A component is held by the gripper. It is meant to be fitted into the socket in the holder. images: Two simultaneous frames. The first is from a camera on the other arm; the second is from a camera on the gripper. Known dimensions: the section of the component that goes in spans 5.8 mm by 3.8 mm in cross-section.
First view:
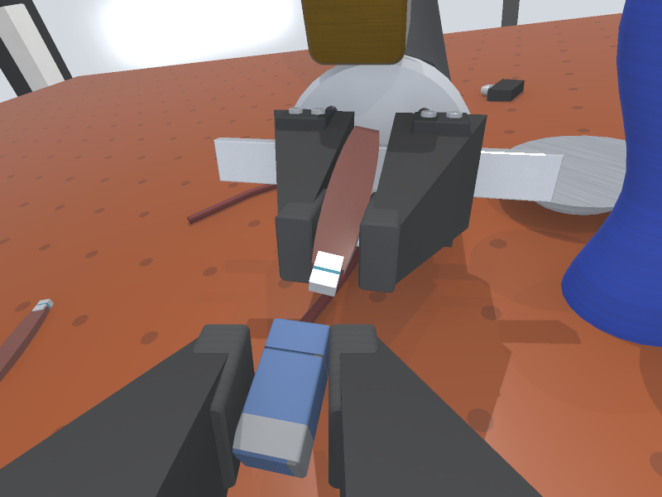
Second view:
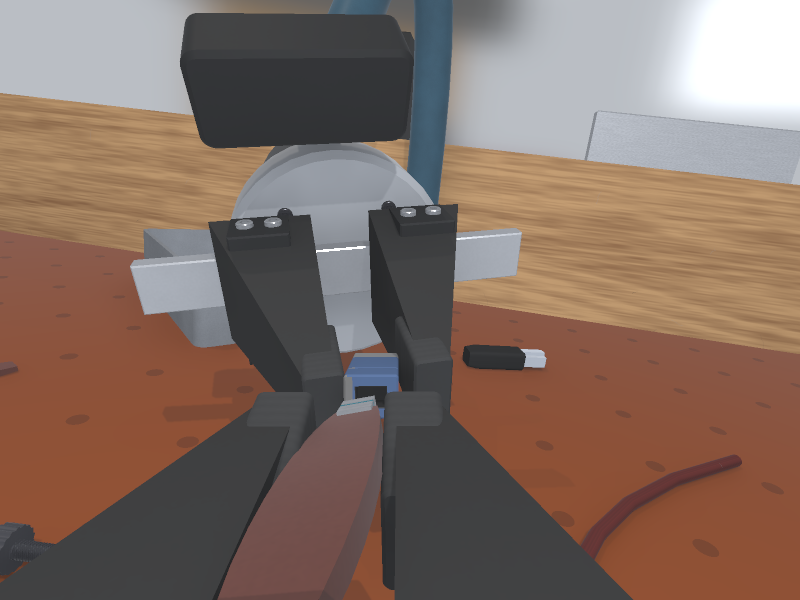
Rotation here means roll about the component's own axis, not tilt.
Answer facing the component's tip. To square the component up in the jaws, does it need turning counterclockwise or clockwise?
counterclockwise
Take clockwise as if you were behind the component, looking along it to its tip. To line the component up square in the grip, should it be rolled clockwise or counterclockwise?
clockwise
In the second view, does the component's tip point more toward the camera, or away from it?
away
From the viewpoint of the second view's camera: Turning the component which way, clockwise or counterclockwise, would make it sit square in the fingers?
clockwise
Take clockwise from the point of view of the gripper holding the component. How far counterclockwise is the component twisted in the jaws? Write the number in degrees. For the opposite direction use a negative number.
10
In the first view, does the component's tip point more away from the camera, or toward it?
toward
